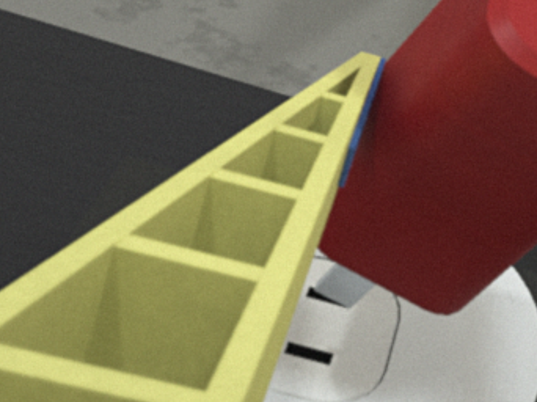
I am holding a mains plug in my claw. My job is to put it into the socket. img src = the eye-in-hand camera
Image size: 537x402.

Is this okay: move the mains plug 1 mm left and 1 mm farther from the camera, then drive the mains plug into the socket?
Not yet. Swing the mains plug's top 19 degrees left and 10 degrees farther from the camera, pivoting on its tip. Turn it 2 degrees clockwise, as seen from its top. Then make that move, and guide it straight in.
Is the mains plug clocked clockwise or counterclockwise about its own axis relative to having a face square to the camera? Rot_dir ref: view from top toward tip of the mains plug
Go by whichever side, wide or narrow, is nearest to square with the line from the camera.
counterclockwise
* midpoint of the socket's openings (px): (319, 324)
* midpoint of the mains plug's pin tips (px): (343, 264)
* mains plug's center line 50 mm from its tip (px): (530, 77)
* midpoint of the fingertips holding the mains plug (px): (488, 104)
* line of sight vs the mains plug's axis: 42 degrees
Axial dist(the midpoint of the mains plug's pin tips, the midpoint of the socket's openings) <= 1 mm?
no
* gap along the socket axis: 14 mm
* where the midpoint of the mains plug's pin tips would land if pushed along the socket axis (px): (323, 329)
